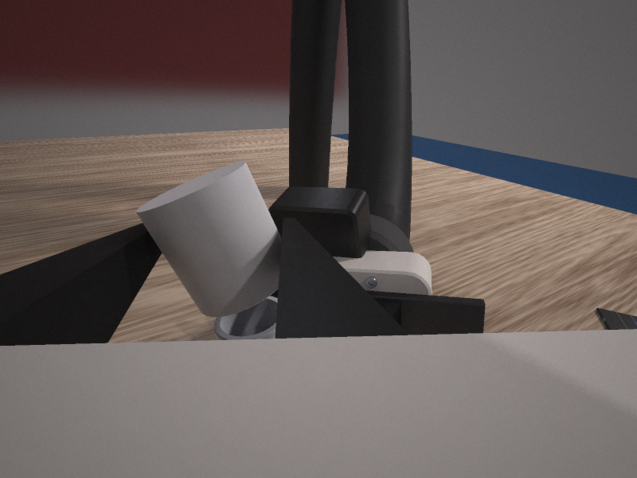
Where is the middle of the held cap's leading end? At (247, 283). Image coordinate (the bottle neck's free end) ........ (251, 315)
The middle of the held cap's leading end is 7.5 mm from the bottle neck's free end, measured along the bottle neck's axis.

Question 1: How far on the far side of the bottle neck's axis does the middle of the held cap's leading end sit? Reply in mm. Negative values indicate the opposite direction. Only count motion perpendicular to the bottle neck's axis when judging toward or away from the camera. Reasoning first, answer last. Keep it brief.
Leading end at (247, 283), bottle neck at (251, 315)
Gap along the axis ≈ 7.5 mm
Pushed straight on, it lands at (252, 309)
Its miss has a component of 5.7 px further from the camera
Scale that way ≈ 2.32 px/mm
Offset = 5.7 / 2.32 = 2.5 mm
Answer: 2.5
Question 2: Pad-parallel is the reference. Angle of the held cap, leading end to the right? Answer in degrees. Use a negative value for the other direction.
23
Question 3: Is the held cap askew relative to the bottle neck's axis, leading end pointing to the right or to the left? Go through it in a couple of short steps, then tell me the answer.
Leading end at (247, 283)
20 mm back along its center line: (205, 208)
If it were straight, that would be at (228, 202)
The difference has a component of 23.8 px to the left
At about 4.86 px/mm, that's 23.8 / 4.86 = 4.9 mm
Its tail end leans asin(4.9 / 20) = 14° that way, so its leading end points to the right
Answer: Right
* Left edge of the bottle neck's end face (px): (213, 326)
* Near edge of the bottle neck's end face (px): (256, 338)
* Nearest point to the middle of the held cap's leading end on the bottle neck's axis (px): (244, 289)
